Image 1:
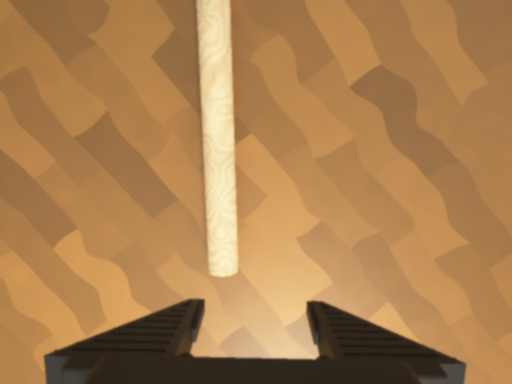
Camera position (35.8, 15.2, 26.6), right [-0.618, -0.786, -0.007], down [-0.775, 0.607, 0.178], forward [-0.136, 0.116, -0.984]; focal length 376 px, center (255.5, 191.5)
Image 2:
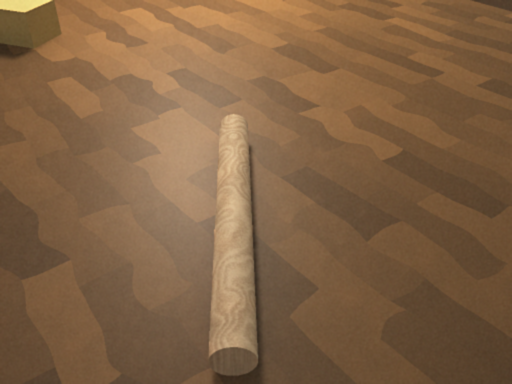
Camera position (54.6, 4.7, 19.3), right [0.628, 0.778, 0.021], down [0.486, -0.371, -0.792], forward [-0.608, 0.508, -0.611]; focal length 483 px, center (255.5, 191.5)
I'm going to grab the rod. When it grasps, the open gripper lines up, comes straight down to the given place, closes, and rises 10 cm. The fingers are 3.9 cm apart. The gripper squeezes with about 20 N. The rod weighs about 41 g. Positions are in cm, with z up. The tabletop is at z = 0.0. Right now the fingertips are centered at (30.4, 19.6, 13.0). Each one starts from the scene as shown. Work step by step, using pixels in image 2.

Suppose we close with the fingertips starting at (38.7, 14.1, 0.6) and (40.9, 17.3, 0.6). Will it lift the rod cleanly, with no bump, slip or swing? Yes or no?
Open fingertips: (198, 258) and (270, 256)
Their height above the table: 0.6 cm
Way in: clear.
The fingers overlap it by 1.5 cm from their tips.
Width at the pads: 2.0 cm
Once gripped, the pads press on it head-on.
Weight: about 41 g
Center of mass: (233, 211), 3.3 cm horizontally from the middle of where it's gripped
The pads can hold that.
Answer: Yes

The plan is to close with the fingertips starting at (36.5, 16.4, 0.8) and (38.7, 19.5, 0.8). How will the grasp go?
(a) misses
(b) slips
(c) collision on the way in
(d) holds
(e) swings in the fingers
Open fingertips: (208, 218) and (275, 216)
Their height above the table: 0.8 cm
Way in: clear.
The fingers overlap it by 1.3 cm from their tips.
Width at the pads: 2.0 cm
Once gripped, the pads press on it head-on.
Weight: about 41 g
Center of mass: (233, 211), 0.3 cm horizontally from the middle of where it's gripped
The pads can hold that.
Answer: d

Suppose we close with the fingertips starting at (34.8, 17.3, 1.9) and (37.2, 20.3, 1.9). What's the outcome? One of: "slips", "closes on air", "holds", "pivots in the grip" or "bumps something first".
Open fingertips: (205, 183) and (269, 184)
Their height above the table: 1.9 cm
Way in: clear.
The fingers overlap it by 0.2 cm from their tips.
They meet a corner or a slope.
That's too steep for friction to hold.
Answer: slips

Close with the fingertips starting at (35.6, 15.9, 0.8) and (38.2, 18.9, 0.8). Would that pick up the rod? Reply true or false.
Open fingertips: (195, 213) and (261, 216)
Their height above the table: 0.8 cm
Way in: clear.
The fingers overlap it by 1.3 cm from their tips.
Width at the pads: 2.1 cm
Once gripped, the pads press on it about 5° from head-on.
Weight: about 41 g
Center of mass: (233, 211), 0.2 cm horizontally from the middle of where it's gripped
The pads can hold that.
Answer: true

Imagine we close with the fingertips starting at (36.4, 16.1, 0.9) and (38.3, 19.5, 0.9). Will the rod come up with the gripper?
Open fingertips: (205, 218) and (270, 211)
Their height above the table: 0.9 cm
Way in: clear.
The fingers overlap it by 1.2 cm from their tips.
Width at the pads: 2.1 cm
Once gripped, the pads press on it about 5° from head-on.
Weight: about 41 g
Center of mass: (233, 211), 0.1 cm horizontally from the middle of where it's gripped
The pads can hold that.
Answer: Yes

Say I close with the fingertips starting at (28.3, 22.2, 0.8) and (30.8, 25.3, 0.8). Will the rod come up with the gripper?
Open fingertips: (212, 129) and (264, 130)
Their height above the table: 0.8 cm
Way in: clear.
The fingers overlap it by 1.3 cm from their tips.
Width at the pads: 2.0 cm
Once gripped, the pads press on it head-on.
Weight: about 41 g
Center of mass: (233, 211), 9.8 cm horizontally from the middle of where it's gripped
The pads can hold that.
Answer: Yes
